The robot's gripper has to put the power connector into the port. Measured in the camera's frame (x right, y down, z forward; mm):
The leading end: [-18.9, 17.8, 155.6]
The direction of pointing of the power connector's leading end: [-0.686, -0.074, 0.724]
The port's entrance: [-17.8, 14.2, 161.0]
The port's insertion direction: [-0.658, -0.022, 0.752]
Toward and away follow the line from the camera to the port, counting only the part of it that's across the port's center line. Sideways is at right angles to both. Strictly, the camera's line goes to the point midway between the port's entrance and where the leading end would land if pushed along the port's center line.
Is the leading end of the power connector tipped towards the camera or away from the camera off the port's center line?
towards

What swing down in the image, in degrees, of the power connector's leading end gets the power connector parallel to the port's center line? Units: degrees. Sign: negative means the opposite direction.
+2

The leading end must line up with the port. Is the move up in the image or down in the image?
up

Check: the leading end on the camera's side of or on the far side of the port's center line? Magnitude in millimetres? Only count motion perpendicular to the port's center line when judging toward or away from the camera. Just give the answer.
camera's side, 3.6 mm
